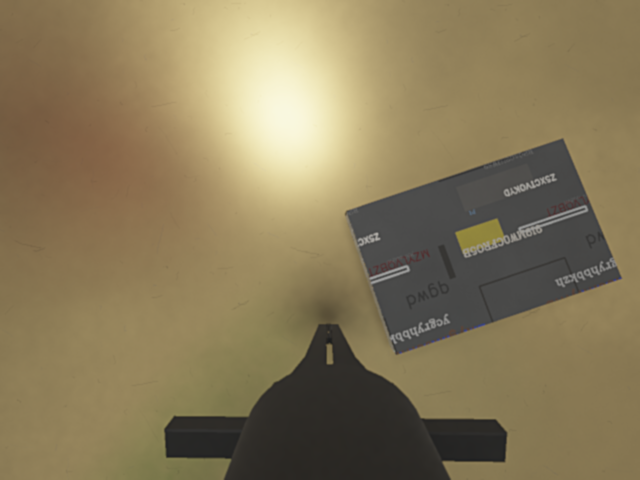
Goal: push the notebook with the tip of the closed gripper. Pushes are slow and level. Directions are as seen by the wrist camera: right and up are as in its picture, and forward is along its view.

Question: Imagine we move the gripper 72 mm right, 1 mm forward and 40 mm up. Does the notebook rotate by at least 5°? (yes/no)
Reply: no

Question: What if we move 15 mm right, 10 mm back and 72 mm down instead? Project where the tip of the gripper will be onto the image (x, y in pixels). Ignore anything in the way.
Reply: (353, 447)

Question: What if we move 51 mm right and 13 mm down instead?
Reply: (405, 345)

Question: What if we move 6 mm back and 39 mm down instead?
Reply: (328, 390)

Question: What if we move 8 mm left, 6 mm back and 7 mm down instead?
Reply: (316, 341)
